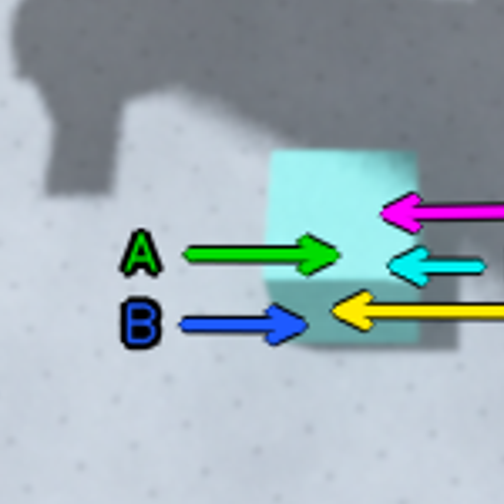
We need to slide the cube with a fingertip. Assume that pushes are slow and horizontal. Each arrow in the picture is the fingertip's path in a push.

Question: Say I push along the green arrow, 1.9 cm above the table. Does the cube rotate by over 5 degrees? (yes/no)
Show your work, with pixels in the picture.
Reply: The push goes from (190, 254) to (331, 255).
In the picture, it goes mostly right.
The center of mass is at (347, 249). Projected to the push's height, it's at (348, 254).
The push's line passes through the center of mass.
Pushing right, through the center of mass, slides it with almost no turn.
Answer: no
